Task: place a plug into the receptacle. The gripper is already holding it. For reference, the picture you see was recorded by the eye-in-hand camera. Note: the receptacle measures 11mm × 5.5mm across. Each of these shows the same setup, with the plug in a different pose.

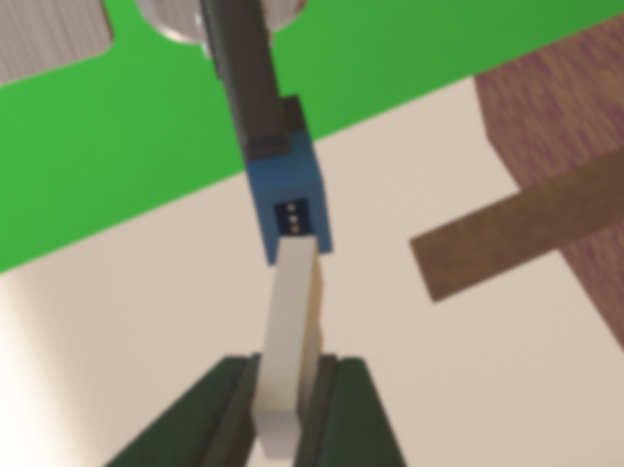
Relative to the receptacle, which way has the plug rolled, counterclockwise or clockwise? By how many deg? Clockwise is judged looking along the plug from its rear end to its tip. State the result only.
counterclockwise, 0.8°
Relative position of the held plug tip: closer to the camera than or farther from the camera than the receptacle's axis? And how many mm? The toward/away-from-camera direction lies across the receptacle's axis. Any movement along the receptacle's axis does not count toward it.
closer, 2.8 mm
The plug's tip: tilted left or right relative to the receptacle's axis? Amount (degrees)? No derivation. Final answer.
right, 15.8°
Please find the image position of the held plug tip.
[303, 259]
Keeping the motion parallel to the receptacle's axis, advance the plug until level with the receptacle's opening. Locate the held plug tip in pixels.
[291, 213]

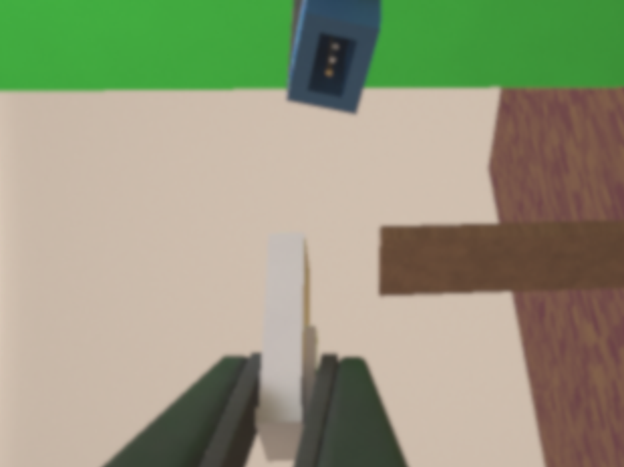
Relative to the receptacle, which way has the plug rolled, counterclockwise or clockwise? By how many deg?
counterclockwise, 14.0°
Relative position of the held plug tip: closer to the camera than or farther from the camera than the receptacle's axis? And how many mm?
farther, 17.7 mm
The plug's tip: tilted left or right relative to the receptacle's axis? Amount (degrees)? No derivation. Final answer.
left, 3.9°
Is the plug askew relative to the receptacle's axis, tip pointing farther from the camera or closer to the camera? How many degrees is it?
closer, 4.6°
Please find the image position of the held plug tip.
[290, 252]
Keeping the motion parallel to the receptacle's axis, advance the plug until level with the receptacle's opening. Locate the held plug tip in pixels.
[302, 150]

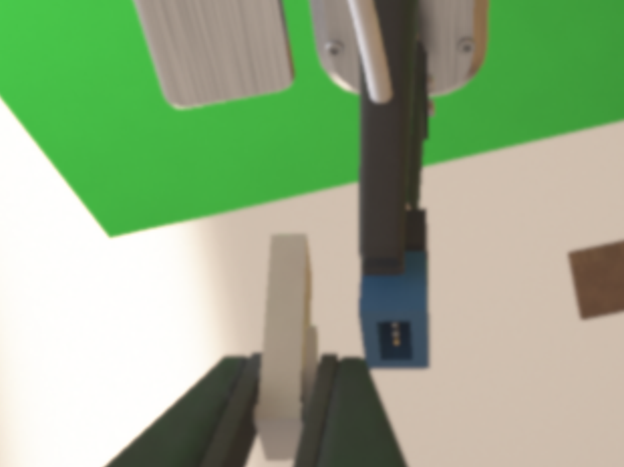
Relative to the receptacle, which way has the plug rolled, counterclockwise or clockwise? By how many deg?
clockwise, 3.2°
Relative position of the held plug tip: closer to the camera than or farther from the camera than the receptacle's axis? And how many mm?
closer, 20.8 mm
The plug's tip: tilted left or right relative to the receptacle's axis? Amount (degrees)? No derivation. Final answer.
left, 3.7°
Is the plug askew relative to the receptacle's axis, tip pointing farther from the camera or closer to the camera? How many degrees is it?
closer, 4.4°
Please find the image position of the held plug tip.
[292, 254]
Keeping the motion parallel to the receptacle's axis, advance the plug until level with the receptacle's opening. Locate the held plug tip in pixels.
[292, 251]
